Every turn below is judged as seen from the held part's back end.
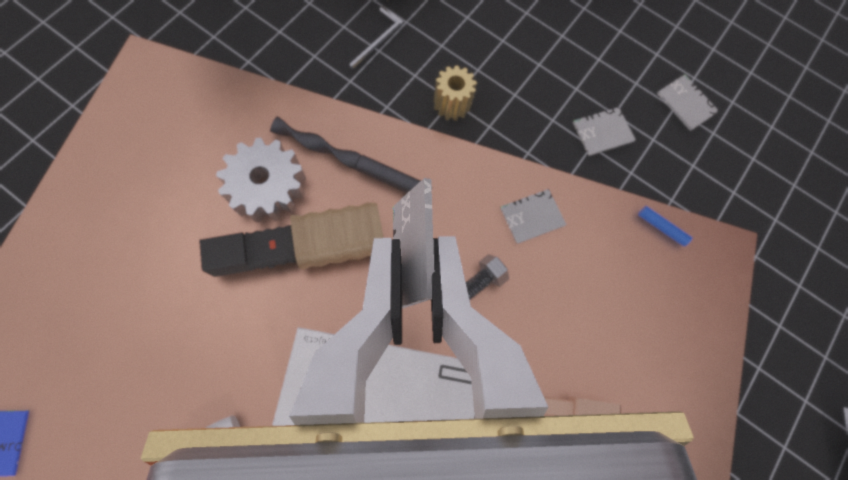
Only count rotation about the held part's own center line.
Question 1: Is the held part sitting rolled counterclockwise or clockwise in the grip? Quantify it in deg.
Clockwise, 23°

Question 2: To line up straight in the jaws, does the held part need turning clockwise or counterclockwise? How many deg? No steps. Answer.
Counterclockwise, 23°
